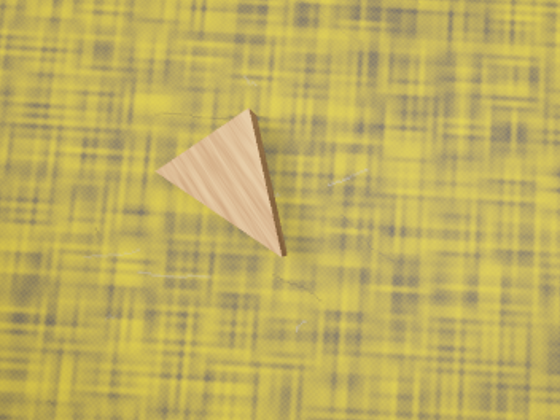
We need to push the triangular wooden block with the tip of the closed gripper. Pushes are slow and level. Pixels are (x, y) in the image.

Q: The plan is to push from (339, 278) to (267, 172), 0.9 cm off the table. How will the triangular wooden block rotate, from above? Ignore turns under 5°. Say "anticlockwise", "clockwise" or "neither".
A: neither
